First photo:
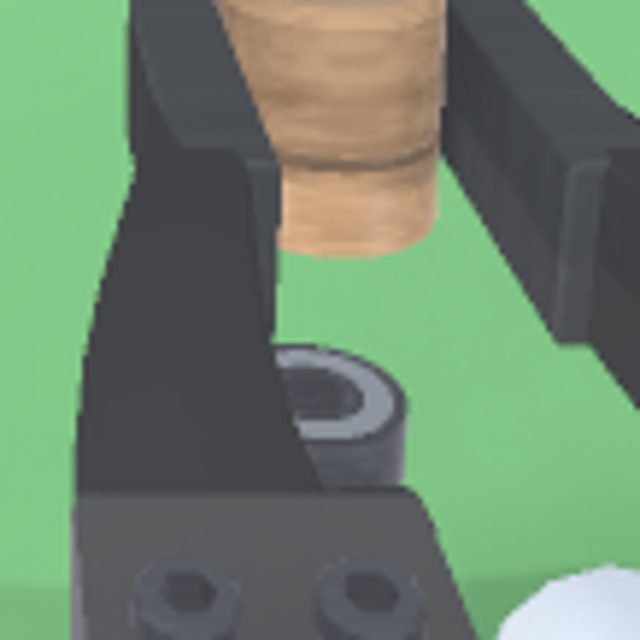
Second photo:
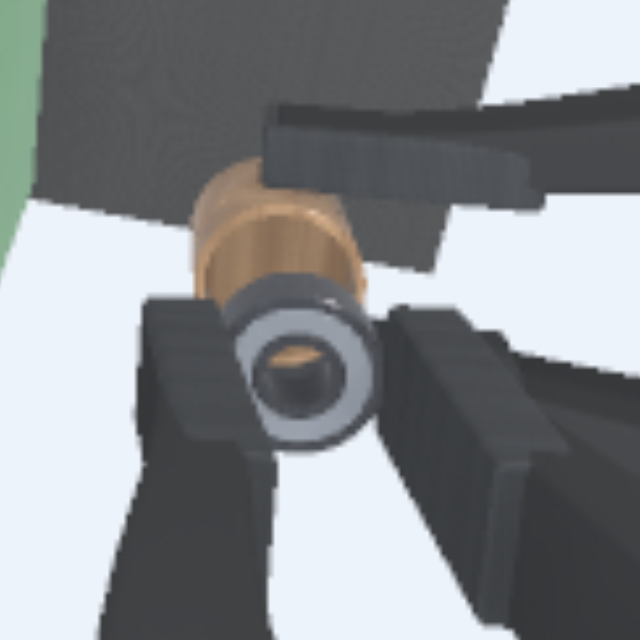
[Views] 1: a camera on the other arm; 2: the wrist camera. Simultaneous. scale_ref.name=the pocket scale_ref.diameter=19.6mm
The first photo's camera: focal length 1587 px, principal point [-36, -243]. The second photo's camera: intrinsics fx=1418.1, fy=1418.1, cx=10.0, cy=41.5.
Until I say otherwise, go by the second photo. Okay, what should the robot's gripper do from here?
It's lined up and straight, so slide it straight in.

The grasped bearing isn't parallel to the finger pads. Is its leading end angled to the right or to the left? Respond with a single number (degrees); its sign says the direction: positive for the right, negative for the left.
7
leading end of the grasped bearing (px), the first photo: [312, 392]
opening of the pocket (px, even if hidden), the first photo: [321, 207]
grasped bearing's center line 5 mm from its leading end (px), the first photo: [311, 437]
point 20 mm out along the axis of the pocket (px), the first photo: [313, 390]
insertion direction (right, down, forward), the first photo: [0.00, -0.99, -0.17]
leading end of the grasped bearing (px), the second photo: [293, 348]
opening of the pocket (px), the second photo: [279, 286]
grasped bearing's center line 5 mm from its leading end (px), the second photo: [296, 366]
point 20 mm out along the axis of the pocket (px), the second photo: [291, 349]
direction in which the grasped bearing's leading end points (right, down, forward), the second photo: [0.11, -0.20, 0.97]
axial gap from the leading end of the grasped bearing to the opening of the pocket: 20.1 mm
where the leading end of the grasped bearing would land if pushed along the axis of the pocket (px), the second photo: [280, 285]
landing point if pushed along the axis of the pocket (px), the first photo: [320, 208]

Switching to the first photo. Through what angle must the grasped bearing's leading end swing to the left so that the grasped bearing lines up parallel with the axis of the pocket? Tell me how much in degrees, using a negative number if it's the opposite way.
0
